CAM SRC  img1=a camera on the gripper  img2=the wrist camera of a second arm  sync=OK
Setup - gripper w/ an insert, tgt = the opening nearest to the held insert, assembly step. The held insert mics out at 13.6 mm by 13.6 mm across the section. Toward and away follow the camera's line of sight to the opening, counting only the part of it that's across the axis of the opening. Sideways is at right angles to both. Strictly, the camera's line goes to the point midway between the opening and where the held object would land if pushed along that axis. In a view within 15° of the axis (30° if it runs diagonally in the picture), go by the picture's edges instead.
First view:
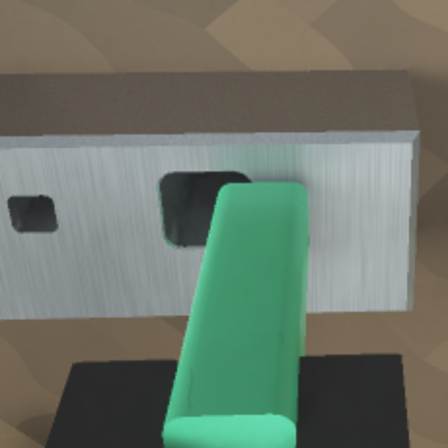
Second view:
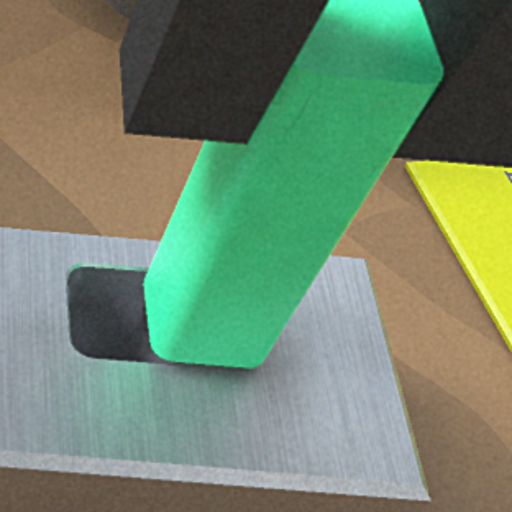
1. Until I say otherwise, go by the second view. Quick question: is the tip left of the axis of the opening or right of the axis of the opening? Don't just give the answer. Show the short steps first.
Tip at [203, 318], opening at [127, 312]
Gap along the axis ≈ 1.2 mm
Pushed straight in, it lands at [200, 324]
Its miss has a component of 71.2 px right
Scale that way ≈ 8.5 px/mm
Offset = 71.2 / 8.5 = 8.4 mm
Answer: Right
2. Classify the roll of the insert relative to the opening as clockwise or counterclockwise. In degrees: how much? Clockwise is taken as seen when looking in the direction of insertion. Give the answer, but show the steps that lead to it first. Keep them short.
Across its tip, its midline runs from [147, 313] to [259, 322]
Matched to the opening, that would run from [147, 313] to [259, 322]
So it's rolled about 0°
Answer: 0°
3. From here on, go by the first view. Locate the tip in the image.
[264, 219]
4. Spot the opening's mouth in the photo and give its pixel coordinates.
[207, 211]
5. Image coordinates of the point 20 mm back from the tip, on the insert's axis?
[252, 311]
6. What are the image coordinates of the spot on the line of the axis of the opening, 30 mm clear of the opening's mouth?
[170, 359]
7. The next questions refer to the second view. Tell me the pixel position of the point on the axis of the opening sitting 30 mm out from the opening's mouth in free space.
[205, 128]
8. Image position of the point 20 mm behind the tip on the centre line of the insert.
[263, 203]
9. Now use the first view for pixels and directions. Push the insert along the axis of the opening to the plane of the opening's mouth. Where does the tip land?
[265, 214]
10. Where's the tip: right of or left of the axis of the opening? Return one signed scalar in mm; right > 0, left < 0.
8.8
